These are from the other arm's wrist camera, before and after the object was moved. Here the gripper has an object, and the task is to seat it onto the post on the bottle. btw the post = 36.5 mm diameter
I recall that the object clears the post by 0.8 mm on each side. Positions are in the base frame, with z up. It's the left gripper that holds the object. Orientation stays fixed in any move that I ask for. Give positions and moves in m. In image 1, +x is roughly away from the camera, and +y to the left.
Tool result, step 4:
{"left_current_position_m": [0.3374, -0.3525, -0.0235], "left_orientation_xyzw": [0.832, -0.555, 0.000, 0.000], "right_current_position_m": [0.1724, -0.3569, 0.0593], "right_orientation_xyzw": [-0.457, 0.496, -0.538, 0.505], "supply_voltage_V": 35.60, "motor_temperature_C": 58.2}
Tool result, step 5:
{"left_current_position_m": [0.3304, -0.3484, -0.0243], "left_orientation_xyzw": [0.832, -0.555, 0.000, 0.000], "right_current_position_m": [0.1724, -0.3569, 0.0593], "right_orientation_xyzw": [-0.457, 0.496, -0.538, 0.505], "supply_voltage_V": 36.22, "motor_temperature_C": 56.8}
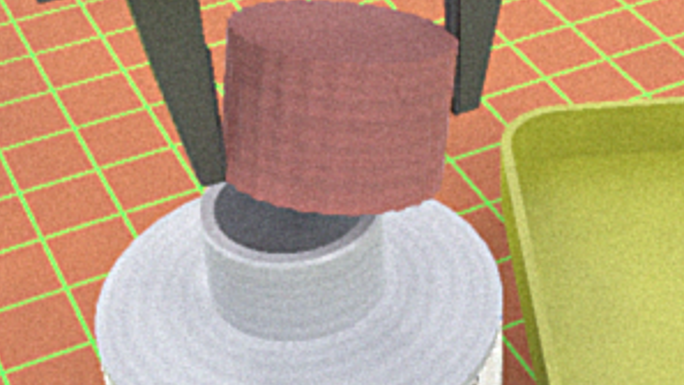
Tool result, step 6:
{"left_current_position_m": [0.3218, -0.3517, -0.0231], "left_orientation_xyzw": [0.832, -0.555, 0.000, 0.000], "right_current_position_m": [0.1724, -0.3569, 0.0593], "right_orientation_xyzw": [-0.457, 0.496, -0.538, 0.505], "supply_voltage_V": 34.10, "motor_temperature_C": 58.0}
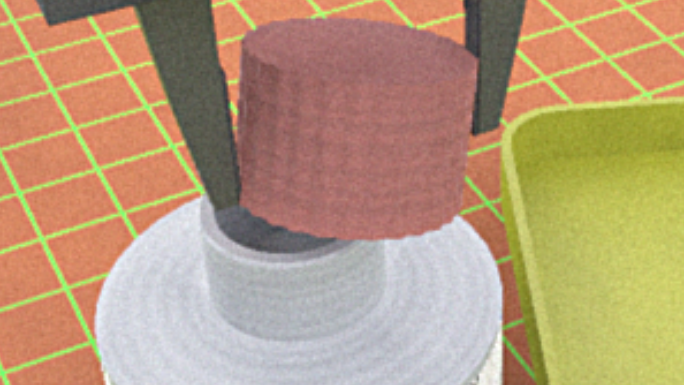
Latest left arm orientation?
[0.832, -0.555, 0.000, 0.000]
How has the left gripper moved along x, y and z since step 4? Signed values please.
[-0.0156, 0.0008, 0.0004]
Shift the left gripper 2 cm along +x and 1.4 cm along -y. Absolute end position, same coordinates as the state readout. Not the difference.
[0.3418, -0.3657, -0.0231]
